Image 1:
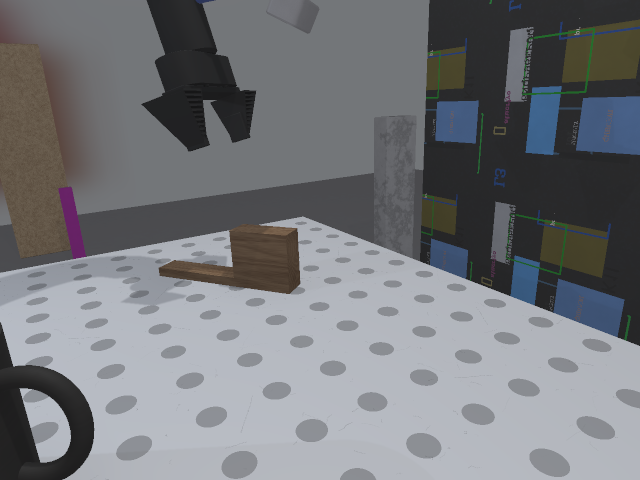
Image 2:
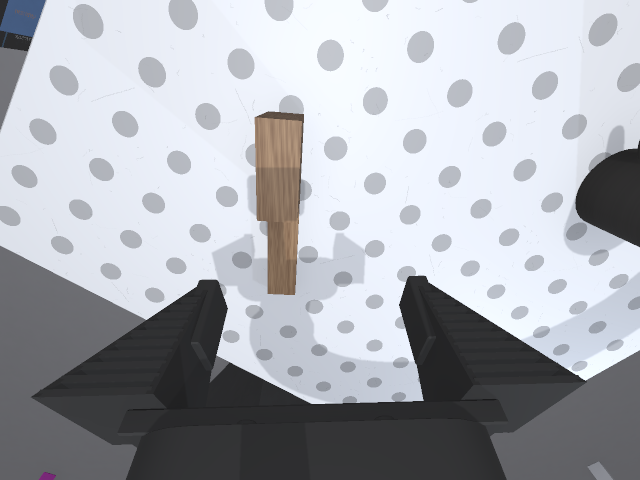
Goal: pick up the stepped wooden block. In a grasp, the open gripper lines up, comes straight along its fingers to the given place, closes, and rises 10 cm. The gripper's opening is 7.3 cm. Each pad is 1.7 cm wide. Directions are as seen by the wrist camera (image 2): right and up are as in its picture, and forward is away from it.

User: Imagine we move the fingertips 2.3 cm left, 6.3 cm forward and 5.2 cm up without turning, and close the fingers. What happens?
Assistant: The fingers miss it, and close on air.

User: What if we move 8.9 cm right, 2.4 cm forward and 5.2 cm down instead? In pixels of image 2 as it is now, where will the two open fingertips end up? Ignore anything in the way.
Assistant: (421, 391) and (568, 387)

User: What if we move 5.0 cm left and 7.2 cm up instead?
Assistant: (99, 116) and (280, 116)

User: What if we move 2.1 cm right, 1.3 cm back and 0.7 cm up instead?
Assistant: (270, 282) and (470, 278)

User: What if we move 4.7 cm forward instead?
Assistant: (251, 279) and (379, 276)

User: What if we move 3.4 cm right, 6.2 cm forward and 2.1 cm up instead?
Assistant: (312, 241) and (429, 239)

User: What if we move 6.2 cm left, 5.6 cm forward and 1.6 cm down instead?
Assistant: (150, 304) and (273, 301)

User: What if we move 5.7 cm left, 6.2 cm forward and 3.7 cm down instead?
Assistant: (164, 335) and (283, 333)

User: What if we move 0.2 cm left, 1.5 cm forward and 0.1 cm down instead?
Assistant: (229, 290) and (388, 287)
